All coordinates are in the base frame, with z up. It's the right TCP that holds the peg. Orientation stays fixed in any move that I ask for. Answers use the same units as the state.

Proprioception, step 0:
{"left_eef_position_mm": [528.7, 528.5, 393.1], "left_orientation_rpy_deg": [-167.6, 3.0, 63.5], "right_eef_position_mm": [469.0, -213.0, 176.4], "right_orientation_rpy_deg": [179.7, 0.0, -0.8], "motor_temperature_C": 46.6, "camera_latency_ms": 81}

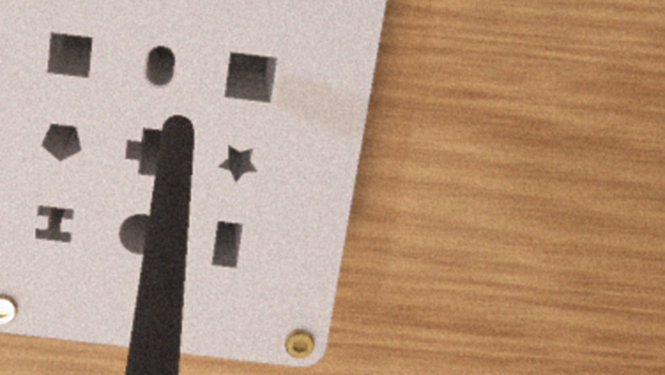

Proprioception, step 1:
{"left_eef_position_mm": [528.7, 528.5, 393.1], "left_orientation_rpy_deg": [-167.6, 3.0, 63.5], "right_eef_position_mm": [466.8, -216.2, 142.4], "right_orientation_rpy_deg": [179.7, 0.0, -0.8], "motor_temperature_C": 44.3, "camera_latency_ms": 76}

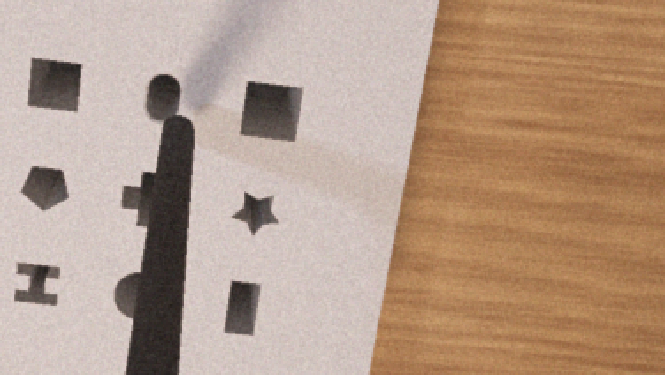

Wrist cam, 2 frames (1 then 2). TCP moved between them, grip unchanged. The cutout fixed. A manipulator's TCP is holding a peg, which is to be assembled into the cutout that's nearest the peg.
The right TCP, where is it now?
[466.8, -216.2, 142.4]
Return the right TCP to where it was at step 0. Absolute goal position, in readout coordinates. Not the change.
[469.0, -213.0, 176.4]
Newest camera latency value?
76 ms
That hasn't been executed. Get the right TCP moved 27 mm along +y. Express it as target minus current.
[0.0, 27.0, 0.0]
